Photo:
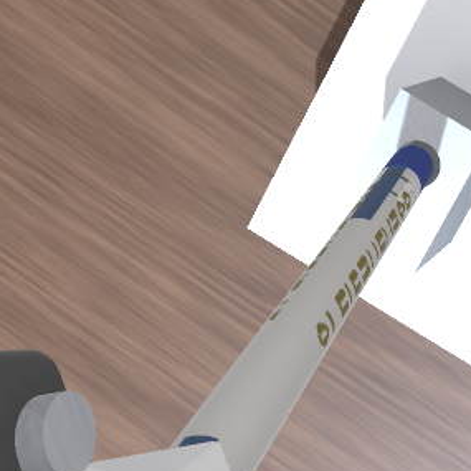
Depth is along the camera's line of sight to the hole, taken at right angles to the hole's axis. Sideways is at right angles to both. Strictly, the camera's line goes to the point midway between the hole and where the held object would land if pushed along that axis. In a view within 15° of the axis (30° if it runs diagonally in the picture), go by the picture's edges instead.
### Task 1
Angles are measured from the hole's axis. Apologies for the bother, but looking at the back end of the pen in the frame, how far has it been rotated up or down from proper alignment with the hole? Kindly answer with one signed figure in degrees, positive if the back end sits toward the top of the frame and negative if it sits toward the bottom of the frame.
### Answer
-10°
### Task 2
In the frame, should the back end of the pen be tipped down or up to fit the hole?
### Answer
up
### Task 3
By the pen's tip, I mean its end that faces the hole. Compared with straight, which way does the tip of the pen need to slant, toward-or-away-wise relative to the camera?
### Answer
Toward the camera
